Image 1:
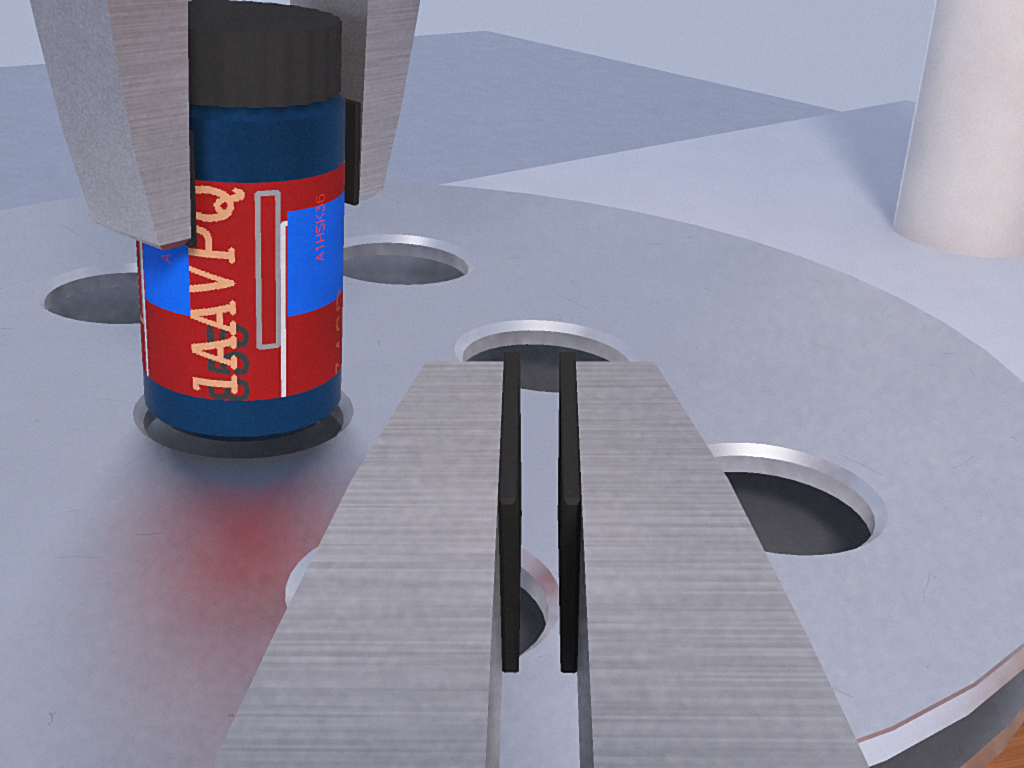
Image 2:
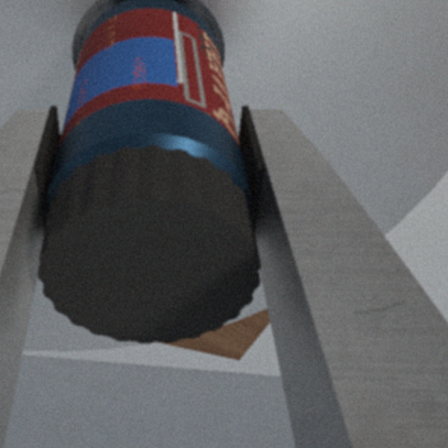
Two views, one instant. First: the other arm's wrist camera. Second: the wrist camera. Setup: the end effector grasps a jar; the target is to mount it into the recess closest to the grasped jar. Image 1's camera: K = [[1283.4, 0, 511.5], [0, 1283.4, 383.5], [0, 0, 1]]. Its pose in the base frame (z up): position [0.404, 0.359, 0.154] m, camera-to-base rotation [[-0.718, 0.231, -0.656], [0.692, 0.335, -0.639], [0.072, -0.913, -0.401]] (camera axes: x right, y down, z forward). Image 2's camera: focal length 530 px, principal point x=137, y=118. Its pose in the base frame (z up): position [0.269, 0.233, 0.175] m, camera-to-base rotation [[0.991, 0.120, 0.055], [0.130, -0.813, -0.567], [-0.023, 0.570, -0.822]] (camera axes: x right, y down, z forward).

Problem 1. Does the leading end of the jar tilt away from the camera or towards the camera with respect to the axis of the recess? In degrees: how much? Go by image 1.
0°

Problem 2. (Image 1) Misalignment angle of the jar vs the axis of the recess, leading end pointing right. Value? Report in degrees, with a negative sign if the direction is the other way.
0
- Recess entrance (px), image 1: x=245, y=409
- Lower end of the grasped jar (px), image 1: x=244, y=403
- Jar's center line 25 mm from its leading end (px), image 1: x=242, y=281
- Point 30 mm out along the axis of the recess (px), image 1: x=243, y=262
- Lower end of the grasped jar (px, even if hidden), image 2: x=149, y=59
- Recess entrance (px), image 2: x=148, y=57
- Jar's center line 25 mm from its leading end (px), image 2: x=149, y=110
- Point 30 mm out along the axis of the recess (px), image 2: x=147, y=119
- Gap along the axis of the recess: 1.4 mm
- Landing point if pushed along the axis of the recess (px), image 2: x=149, y=56
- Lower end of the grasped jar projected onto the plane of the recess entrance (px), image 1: x=244, y=409
